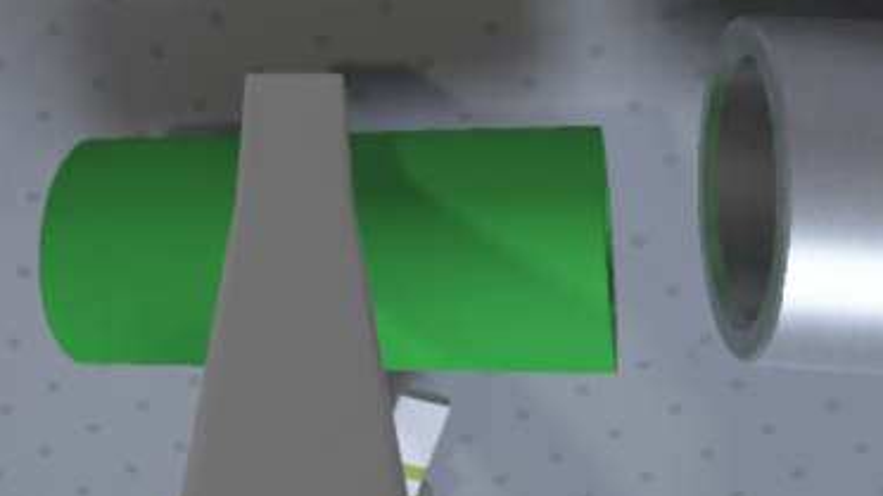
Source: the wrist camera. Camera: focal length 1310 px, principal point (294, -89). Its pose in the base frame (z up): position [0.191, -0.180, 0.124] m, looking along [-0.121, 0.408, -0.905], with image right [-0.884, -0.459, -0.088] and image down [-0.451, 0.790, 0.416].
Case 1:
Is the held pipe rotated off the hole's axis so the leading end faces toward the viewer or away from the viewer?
toward

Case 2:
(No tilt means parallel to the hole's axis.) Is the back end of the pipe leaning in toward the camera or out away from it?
away

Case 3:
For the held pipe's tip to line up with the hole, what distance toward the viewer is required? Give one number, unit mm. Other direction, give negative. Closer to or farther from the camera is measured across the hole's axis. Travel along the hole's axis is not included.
7.7

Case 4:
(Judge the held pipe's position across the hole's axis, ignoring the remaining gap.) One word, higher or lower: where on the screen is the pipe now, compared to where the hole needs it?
lower

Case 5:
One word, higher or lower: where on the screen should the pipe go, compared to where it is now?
higher

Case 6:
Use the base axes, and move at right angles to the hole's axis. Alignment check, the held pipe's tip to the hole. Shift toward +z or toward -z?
+z

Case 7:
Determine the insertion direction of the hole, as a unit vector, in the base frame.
[-0.89, -0.46, 0.00]

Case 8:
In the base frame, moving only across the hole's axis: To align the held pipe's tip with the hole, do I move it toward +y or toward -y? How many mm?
8.8 mm -y

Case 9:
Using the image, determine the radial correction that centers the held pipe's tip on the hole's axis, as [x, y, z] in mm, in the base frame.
[4.5, -8.8, 2.2]

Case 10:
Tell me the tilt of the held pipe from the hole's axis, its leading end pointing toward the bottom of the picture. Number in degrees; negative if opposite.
-3.9

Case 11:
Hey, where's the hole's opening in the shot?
(735, 184)

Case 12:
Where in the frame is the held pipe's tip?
(609, 246)

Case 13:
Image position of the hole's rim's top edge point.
(733, 56)

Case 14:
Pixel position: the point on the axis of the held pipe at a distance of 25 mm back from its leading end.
(362, 247)

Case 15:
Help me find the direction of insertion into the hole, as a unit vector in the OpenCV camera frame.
[1.00, 0.04, -0.08]

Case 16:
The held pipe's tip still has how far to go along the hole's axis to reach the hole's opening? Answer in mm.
10.4 mm

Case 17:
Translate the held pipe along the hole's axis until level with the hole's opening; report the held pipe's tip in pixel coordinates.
(716, 253)

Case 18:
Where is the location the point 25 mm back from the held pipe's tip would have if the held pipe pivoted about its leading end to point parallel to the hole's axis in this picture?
(356, 231)

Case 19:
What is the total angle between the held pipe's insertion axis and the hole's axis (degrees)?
11.9
